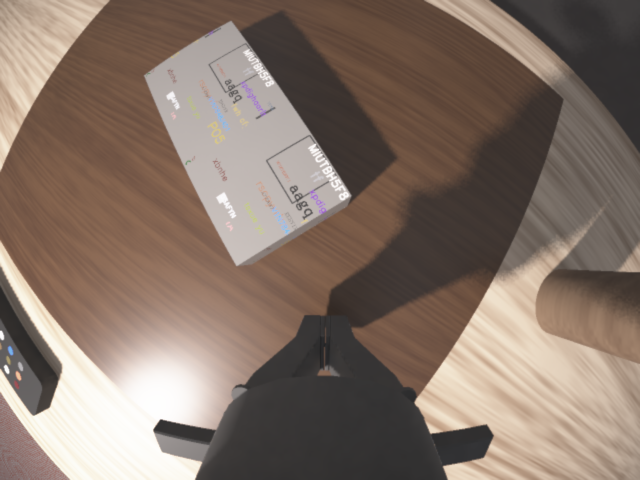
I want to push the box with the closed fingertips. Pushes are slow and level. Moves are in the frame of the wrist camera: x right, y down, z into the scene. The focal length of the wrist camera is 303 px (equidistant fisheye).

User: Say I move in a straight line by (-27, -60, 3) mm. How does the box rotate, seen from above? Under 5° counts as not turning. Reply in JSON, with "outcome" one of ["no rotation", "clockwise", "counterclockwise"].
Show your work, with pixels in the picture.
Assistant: The push goes from (325, 331) to (266, 202).
In the picture, it goes mostly up.
The center of mass is at (236, 132).
The push's line passes through the center of mass.
Pushing up, through the center of mass, slides it with almost no turn.
Answer: {"outcome": "no rotation"}
